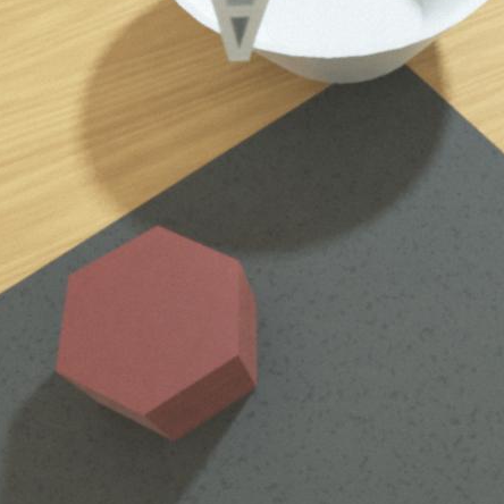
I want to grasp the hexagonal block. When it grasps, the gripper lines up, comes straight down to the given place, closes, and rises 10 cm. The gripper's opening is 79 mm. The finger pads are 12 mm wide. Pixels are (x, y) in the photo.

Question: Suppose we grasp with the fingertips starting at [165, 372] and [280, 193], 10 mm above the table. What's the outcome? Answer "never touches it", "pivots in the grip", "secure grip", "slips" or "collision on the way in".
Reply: collision on the way in
